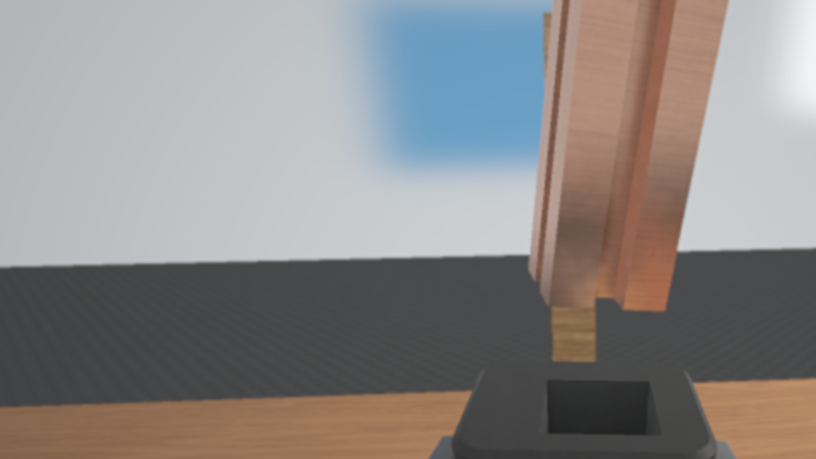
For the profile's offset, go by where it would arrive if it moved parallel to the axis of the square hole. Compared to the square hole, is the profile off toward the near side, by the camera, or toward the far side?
Toward the far side, 2 mm.
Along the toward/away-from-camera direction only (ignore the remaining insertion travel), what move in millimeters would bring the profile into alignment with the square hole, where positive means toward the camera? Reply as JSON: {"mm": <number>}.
{"mm": 2}
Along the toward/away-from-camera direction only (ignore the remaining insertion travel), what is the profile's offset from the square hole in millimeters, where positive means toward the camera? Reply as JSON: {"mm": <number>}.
{"mm": -2}
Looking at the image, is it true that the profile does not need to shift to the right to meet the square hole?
No
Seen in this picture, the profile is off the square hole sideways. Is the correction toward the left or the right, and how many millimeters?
Toward the right, 2 mm
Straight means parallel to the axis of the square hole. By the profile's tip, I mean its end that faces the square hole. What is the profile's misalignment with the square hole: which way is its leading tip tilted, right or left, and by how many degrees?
Left, 6.8 degrees
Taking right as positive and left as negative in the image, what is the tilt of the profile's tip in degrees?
-6.8°
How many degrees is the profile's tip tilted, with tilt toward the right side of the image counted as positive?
-6.8°
